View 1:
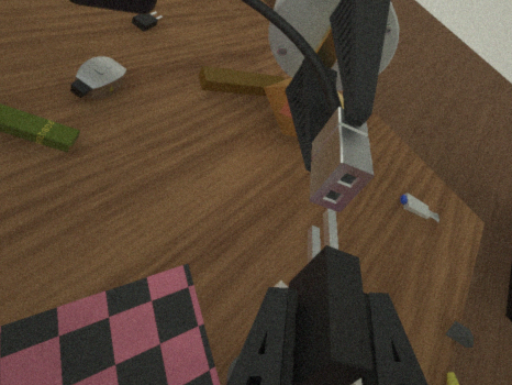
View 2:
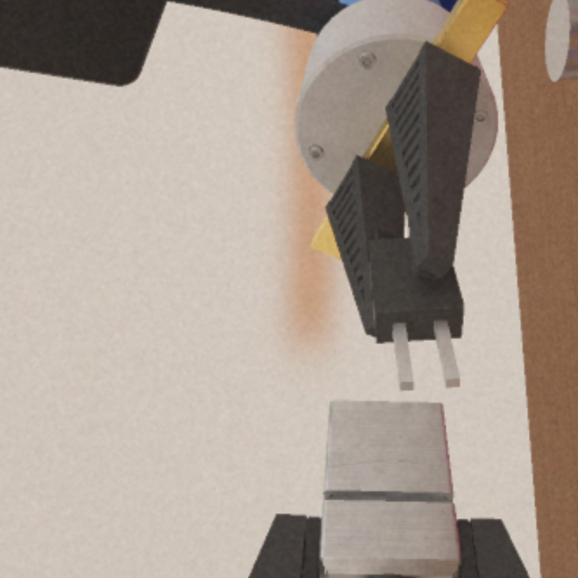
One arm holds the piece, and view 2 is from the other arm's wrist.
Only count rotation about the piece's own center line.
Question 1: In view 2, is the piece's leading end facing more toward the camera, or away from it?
Toward
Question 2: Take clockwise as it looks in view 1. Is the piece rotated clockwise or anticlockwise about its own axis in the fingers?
Clockwise
